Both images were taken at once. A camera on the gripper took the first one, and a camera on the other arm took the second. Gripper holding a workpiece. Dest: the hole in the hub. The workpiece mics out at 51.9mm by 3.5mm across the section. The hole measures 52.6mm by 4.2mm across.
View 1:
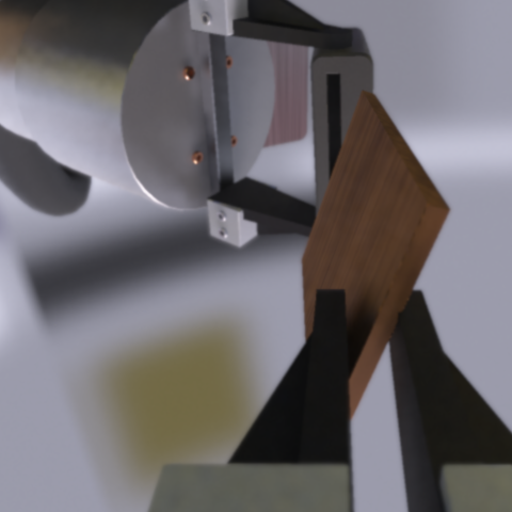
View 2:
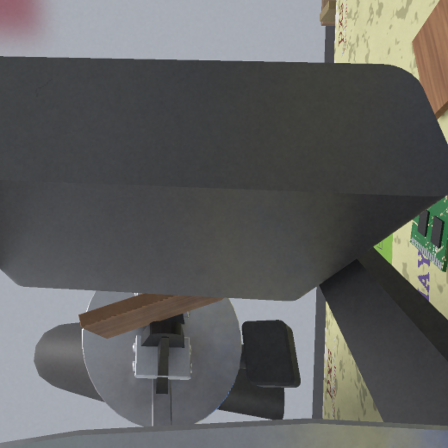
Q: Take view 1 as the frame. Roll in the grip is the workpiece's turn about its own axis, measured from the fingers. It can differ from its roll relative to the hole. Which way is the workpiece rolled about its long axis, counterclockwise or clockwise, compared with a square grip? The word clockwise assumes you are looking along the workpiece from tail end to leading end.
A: Clockwise
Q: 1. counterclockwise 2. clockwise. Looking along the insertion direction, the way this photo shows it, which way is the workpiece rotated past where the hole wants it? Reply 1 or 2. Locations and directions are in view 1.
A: 2
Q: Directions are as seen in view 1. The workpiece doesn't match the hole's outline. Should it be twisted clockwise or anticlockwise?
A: anticlockwise
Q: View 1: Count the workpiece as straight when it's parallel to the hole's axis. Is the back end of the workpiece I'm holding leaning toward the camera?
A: Yes.
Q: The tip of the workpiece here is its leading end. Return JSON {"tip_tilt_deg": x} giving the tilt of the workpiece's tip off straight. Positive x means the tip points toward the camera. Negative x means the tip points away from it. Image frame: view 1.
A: {"tip_tilt_deg": -1.5}
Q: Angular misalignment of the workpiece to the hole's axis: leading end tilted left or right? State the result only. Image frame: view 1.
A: Left
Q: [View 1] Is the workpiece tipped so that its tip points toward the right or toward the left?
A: Its tip points toward the left.
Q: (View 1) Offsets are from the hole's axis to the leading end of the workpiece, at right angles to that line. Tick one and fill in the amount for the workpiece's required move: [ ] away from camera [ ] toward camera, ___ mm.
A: Away from camera, 3 mm
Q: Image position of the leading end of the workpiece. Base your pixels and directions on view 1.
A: (335, 181)
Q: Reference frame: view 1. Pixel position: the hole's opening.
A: (335, 154)
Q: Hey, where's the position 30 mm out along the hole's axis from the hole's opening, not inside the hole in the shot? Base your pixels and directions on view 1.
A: (335, 195)
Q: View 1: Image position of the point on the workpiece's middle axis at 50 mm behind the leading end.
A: (359, 290)
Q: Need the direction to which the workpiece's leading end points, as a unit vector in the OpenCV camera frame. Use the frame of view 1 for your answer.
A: [-0.08, -0.41, 0.91]
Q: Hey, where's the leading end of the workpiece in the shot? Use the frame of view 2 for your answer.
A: (166, 292)
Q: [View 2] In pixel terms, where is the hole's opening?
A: (157, 263)
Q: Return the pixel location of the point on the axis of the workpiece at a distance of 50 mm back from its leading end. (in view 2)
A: (164, 310)
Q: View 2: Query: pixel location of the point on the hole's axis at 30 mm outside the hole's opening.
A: (154, 293)
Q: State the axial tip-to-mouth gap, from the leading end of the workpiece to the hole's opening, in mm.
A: 29 mm
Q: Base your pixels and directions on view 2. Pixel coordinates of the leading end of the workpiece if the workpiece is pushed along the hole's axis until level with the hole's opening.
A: (171, 263)
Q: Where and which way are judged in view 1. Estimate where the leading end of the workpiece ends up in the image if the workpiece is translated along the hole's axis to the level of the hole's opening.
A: (335, 144)
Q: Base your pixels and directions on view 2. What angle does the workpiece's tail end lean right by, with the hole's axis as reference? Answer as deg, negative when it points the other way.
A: 0.9
